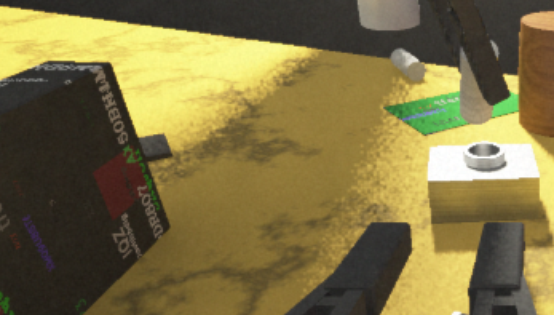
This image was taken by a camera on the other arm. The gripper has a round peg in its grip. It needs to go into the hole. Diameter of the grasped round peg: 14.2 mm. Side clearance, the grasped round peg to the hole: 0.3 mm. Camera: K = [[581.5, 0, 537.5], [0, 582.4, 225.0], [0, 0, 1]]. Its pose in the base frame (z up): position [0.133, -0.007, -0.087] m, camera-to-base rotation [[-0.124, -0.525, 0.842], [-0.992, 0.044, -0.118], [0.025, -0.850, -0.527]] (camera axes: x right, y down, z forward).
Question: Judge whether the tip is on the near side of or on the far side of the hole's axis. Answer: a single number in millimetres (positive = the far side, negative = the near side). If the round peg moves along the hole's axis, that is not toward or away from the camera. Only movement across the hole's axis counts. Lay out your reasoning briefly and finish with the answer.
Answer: Tip at [476, 111], hole at [484, 149]
Gap along the axis ≈ 18.6 mm
Pushed straight in, it lands at [477, 150]
Its miss has a component of 0.8 px to the near side
Scale that way ≈ 0.93 px/mm
Offset = 0.8 / 0.93 = 0.9 mm
Answer: -0.9
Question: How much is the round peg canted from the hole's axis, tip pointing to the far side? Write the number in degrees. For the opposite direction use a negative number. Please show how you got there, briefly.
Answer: If it were straight, the round peg would be seen about 69° from end-on
It's seen about 36° from end-on
Its top leans 69 - 36 = 33° to the near side, so its tip points to the far side
Answer: 33
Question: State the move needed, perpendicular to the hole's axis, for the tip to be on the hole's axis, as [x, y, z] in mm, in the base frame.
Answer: [0.7, -3.0, 0.0]
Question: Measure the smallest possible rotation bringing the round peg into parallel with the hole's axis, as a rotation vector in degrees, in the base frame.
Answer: [-2, 34, 0]
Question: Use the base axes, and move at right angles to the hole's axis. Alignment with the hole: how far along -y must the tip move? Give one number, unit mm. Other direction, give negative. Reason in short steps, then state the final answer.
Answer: Move right ≈ 3.0 mm, along [-0.03, -1.00, 0.00]
Move to the far side ≈ 0.8 mm, along [1.00, -0.03, 0.00]
y: 3.0 × -1.0 + 0.8 × -0.03 = -3.0 mm
Answer: 3.0
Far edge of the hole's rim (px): [483, 143]
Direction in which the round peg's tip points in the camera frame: [-0.13, 0.42, 0.90]
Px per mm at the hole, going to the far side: 0.9
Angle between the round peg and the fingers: 35°
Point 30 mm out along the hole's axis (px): [482, 84]
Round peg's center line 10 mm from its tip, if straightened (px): [475, 88]
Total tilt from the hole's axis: 34°
